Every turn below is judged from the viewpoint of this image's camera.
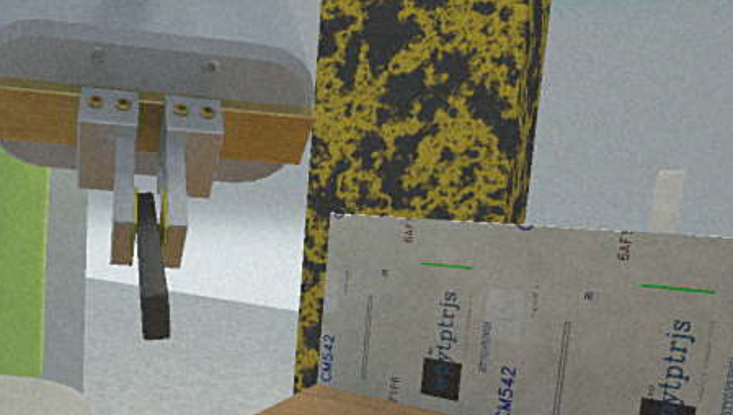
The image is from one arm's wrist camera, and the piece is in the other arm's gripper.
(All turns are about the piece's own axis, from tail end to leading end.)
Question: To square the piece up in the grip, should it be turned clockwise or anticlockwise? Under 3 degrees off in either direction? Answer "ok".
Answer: Clockwise
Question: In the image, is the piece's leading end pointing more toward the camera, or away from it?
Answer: Toward
